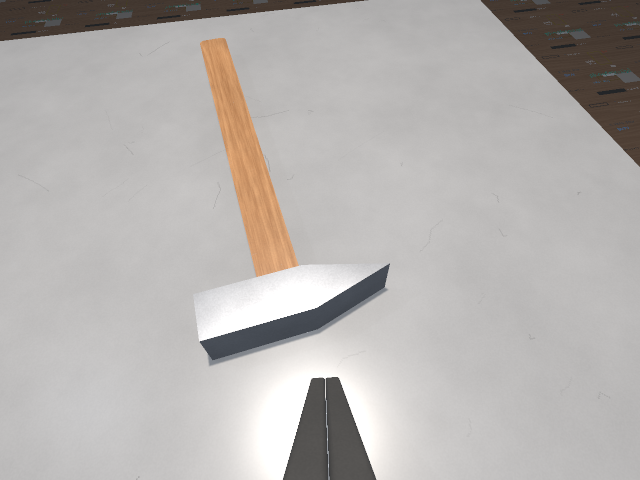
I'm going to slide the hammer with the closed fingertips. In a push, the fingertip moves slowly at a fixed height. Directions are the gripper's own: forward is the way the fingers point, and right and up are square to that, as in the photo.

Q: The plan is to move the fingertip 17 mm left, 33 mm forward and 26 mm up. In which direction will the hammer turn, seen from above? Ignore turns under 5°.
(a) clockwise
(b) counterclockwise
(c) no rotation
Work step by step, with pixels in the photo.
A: The push goes from [325, 386] to [283, 294].
In the photo, it goes mostly up.
The center of mass is at [272, 273]. Projected to the push's height, it's at [270, 267].
The push's line passes through the center of mass.
Pushing up, through the center of mass, slides it with almost no turn.
Answer: c

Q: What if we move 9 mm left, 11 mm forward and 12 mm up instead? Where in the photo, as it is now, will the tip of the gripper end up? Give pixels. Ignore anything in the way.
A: [302, 345]

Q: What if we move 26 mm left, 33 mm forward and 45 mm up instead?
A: [262, 255]
